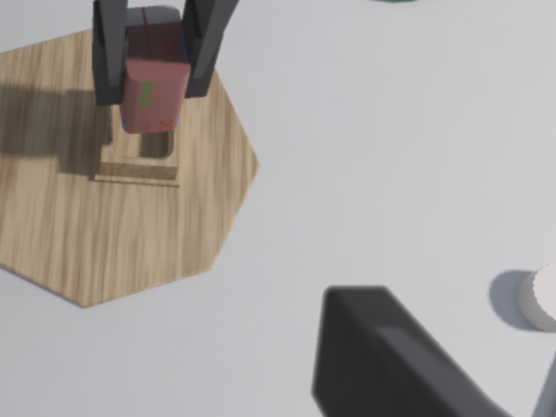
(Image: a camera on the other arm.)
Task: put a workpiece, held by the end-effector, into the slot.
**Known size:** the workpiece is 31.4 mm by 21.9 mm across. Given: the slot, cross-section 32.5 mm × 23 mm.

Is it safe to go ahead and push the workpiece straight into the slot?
No. Turn the workpiece 10 degrees clockwise, as seen from its top. Then guide it straight in.
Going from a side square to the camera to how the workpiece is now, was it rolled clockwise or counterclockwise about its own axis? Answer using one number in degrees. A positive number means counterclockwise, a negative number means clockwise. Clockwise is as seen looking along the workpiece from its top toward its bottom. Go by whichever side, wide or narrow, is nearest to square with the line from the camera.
+15
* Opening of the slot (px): (142, 120)
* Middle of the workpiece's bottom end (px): (145, 98)
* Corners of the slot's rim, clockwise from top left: (116, 85), (171, 89), (168, 157), (111, 153)
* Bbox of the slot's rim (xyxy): [111, 85, 171, 157]
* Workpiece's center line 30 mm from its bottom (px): (152, 53)
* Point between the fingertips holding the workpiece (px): (148, 80)
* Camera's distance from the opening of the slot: 32.7 cm
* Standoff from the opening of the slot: 17.9 mm
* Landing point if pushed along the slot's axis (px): (142, 121)
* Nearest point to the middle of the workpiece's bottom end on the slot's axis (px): (145, 97)
